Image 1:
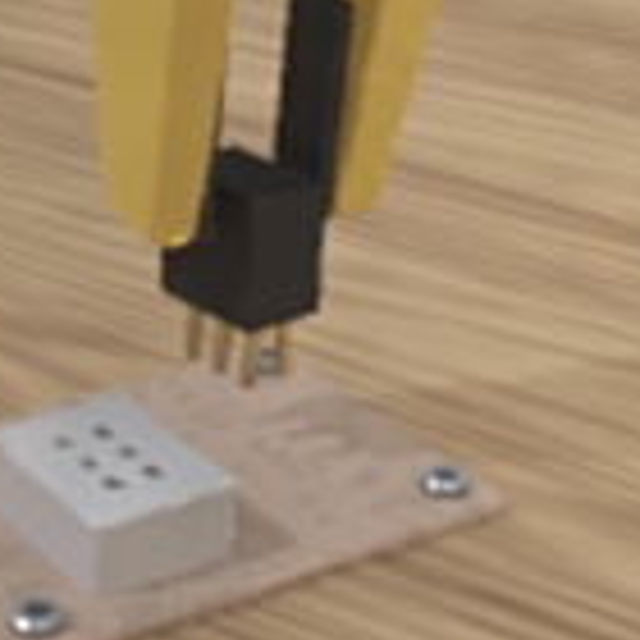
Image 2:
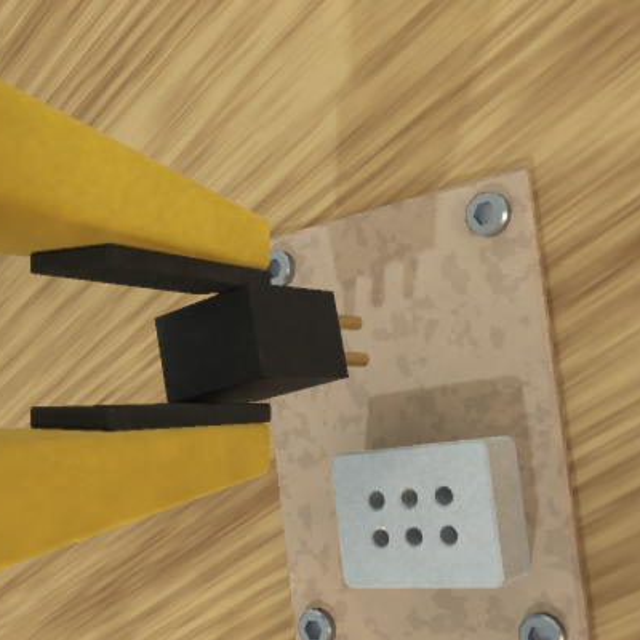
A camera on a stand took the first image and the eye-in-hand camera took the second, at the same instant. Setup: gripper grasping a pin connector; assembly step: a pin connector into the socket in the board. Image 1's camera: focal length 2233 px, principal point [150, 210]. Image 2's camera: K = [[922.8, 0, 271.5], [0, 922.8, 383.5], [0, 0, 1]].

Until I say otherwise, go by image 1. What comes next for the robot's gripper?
Tilt the pin connector's back end 2 degrees toward the camera, pivoting on its tip. Roll it 4 degrees clockwise, as seen from its back end. Shift the pin connector 14.1 mm left and 20.9 mm toward the camera. Then guide it straight in.

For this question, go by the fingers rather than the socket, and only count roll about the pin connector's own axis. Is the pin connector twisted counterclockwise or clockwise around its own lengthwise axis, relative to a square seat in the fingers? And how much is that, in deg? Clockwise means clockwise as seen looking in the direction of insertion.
Counterclockwise, 12 degrees

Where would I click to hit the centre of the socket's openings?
[110, 456]

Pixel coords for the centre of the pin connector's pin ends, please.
[237, 365]

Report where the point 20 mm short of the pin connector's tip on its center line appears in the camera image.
[242, 209]

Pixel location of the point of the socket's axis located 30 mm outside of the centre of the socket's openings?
[119, 208]

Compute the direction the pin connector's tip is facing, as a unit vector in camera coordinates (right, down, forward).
[-0.02, 0.93, 0.36]

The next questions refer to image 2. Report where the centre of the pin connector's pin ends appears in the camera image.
[330, 350]

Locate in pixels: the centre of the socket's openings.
[410, 517]

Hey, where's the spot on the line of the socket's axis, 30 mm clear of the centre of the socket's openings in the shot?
[273, 551]

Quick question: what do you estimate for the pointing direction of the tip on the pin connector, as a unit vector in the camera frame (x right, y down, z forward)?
[0.64, -0.01, 0.77]

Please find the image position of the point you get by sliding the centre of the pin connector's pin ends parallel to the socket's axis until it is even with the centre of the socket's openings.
[335, 350]

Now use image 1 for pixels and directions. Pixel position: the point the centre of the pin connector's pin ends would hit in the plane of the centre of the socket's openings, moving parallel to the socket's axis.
[236, 375]

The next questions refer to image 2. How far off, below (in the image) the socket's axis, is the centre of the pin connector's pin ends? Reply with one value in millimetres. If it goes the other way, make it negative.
-23.5

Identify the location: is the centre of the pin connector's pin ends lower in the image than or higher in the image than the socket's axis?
Higher

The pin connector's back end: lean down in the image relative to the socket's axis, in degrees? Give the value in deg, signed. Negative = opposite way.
0
